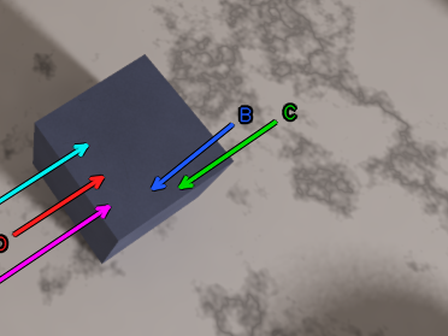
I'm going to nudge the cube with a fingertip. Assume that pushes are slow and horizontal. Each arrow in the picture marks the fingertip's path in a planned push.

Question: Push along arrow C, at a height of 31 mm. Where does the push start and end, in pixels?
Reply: From [275, 122] to [181, 186]

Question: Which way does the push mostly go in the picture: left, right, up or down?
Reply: left

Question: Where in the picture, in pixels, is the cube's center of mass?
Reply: [122, 162]

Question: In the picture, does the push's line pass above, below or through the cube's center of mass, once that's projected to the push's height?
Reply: Below it

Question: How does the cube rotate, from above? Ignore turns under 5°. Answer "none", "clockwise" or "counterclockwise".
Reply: clockwise
